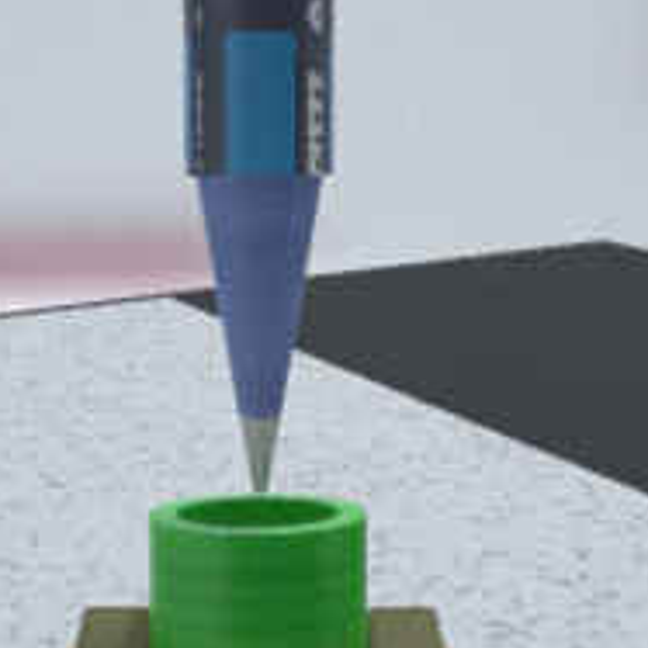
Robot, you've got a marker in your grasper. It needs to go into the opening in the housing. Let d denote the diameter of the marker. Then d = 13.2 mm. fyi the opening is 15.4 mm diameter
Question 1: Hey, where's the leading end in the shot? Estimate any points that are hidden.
(260, 491)
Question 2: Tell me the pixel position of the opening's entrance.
(257, 512)
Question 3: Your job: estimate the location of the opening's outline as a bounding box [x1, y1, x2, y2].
[175, 497, 339, 528]
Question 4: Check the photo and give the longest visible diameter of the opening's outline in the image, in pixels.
164
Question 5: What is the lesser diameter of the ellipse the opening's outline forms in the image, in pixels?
30
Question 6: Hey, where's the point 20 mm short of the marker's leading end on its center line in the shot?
(259, 273)
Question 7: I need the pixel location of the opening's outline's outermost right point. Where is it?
(339, 511)
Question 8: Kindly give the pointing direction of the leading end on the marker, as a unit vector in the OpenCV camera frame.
[0.00, 0.98, 0.18]
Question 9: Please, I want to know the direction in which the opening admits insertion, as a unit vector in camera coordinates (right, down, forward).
[0.01, 0.99, 0.13]
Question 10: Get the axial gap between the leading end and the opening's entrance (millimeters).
2.2
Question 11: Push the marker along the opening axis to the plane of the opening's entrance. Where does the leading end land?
(260, 515)
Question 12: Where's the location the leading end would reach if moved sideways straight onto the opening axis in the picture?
(257, 488)
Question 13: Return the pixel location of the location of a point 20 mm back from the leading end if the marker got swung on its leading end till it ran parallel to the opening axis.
(257, 272)
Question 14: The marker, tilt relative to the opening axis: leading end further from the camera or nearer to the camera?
Further
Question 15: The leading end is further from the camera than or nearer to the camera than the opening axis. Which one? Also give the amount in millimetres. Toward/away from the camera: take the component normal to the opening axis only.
1.8 mm nearer
